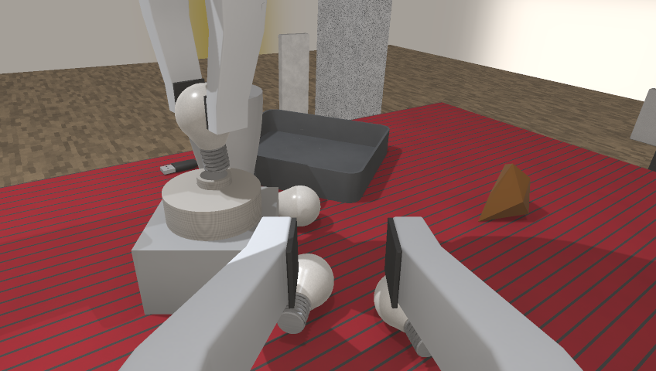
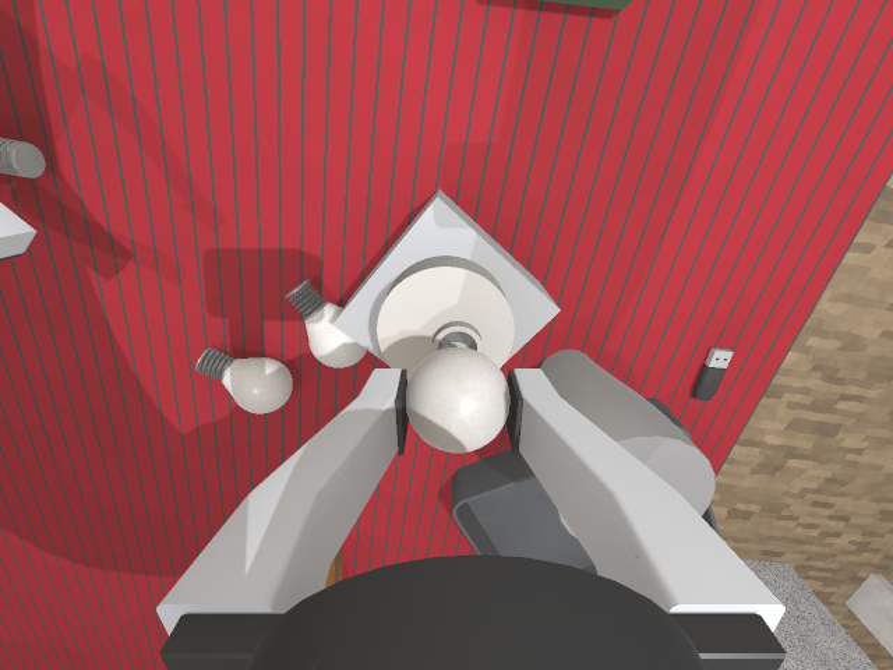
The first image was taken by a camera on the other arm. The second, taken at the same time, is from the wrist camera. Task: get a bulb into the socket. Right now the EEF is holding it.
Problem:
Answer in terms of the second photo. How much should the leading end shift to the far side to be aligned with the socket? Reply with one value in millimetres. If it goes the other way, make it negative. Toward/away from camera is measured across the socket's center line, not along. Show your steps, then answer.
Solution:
The second photo: leading end at (454,359), socket at (457,349)
The first photo: leading end at (217,167), socket at (214,174)
Let g be the gap along the axis, d the offset away from the second photo's camera, and s the offset to the right in the second photo
s ≈ -1.4 mm
In the second photo it looks 4.0 mm out along the axis: 0.44 g + 0.9 d + 0.01 s = 4.0
In the first photo it looks 4.4 mm out along the axis: 0.9 g + 0.23 d + 0.37 s = 4.4
Solving: g = 4.9 mm, d = 2.0 mm
So: -2.0

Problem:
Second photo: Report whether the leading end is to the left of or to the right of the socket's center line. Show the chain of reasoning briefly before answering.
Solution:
Leading end at (454,359), socket at (457,349)
Gap along the axis ≈ 4.9 mm
Pushed straight in, it lands at (454,353)
Its miss has a component of 3.1 px left
Scale that way ≈ 2.27 px/mm
Offset = 3.1 / 2.27 = 1.4 mm
So: Left

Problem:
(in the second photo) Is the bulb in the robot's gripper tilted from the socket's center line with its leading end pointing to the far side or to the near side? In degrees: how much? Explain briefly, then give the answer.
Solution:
If it were straight, the bulb would be seen about 28° from end-on
It's seen about 21° from end-on
Its back end leans 28 - 21 = 7° to the near side, so its leading end points to the far side
So: Far side, 7°
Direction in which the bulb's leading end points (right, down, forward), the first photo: [0.04, 0.85, 0.52]
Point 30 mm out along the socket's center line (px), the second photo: (459,385)
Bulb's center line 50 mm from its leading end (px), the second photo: (458,416)
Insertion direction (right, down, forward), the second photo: [0.00, -0.41, 0.91]
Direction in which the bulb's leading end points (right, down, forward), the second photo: [0.00, -0.30, 0.95]
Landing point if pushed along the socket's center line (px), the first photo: (217,173)
